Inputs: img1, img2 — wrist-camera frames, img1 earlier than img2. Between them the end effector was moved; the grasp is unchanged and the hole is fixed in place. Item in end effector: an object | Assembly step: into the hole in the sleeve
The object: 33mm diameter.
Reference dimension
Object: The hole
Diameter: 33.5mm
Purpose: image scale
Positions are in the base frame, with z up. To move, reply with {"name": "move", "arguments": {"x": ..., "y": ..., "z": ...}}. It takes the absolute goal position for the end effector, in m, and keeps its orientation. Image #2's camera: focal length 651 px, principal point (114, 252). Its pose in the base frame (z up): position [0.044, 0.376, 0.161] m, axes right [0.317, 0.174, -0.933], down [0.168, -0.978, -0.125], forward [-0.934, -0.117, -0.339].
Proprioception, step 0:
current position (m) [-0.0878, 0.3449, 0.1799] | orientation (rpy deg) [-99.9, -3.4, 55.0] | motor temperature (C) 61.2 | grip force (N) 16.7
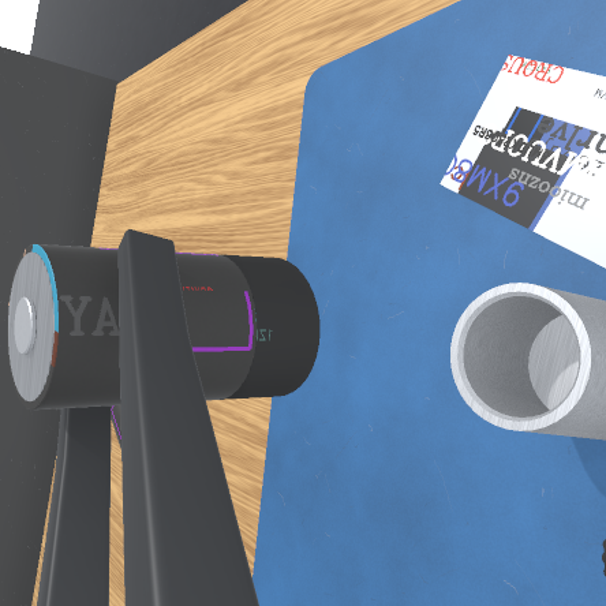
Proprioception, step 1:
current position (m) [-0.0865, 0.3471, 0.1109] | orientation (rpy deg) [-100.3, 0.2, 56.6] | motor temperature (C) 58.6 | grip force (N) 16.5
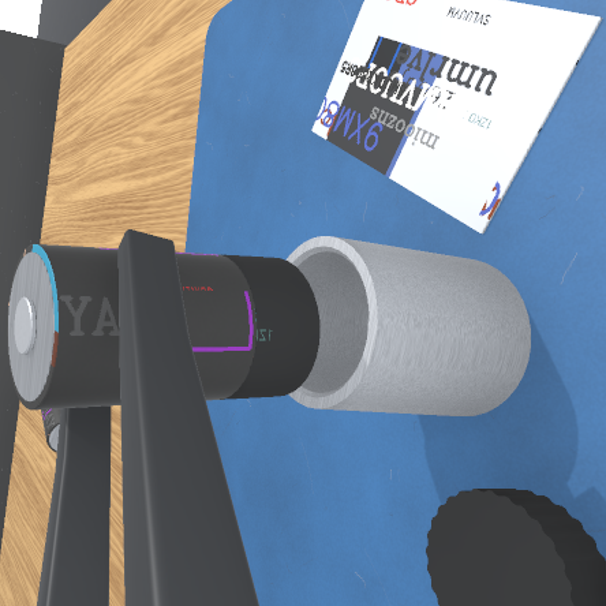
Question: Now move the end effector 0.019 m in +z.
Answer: {"name": "move", "arguments": {"x": -0.0865, "y": 0.3471, "z": 0.1299}}
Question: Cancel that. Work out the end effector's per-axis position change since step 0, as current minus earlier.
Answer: [0.0013, 0.0022, -0.0690]
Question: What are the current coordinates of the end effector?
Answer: [-0.0865, 0.3471, 0.1109]
